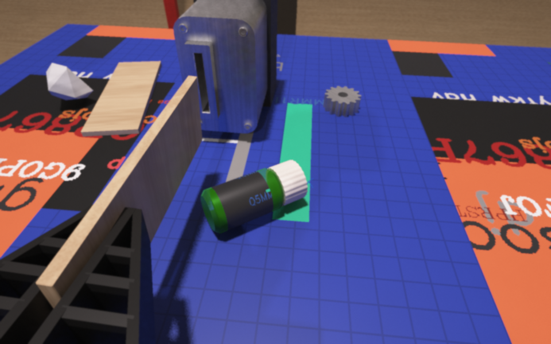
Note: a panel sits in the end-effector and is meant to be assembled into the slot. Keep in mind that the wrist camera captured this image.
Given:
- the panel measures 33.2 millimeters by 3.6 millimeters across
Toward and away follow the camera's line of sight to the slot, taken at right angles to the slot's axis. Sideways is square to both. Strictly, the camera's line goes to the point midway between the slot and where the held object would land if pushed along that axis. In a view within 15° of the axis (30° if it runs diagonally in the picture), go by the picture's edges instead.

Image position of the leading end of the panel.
[196, 109]
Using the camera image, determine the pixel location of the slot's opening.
[202, 84]
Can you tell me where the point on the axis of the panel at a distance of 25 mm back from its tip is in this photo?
[177, 141]
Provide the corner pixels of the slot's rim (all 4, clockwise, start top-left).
[193, 53], [201, 53], [209, 112], [202, 112]
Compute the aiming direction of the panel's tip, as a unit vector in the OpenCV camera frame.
[0.12, -0.64, 0.76]
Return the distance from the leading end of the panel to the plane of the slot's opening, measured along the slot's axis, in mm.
28.1
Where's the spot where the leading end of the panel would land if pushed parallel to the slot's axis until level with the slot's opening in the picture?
[211, 81]
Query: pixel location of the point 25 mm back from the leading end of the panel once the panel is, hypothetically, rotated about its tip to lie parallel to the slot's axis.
[177, 142]
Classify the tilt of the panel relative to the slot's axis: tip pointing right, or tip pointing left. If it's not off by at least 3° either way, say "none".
none
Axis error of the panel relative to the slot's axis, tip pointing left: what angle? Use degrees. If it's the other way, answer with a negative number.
-1
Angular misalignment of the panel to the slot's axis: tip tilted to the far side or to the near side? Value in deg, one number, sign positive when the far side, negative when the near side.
+1
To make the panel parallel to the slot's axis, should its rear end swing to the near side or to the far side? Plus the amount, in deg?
1° to the far side
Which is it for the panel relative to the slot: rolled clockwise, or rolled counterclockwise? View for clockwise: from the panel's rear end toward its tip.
Clockwise
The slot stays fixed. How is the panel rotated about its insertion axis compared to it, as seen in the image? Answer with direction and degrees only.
clockwise 3 degrees
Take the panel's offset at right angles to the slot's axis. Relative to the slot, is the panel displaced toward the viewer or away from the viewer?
Toward the viewer
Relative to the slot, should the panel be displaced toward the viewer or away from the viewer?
Away from the viewer
